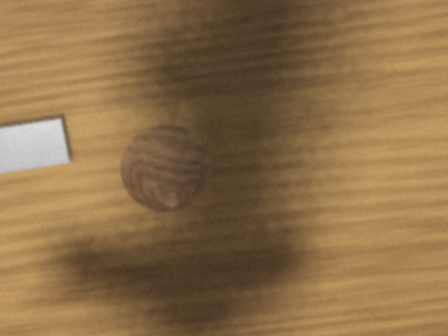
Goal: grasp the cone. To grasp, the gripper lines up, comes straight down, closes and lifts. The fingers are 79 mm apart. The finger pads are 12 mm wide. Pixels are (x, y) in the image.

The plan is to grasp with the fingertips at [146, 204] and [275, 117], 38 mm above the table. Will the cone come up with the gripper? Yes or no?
Yes
